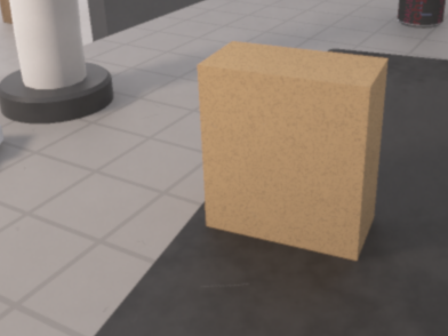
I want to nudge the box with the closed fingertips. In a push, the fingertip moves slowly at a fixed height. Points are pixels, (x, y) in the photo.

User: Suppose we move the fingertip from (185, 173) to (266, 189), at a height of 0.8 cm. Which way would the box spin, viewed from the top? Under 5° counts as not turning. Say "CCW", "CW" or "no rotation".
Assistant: CW

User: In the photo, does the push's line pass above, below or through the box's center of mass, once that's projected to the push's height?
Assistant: Above it

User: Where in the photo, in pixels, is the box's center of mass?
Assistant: (292, 146)

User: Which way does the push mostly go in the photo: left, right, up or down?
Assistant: right
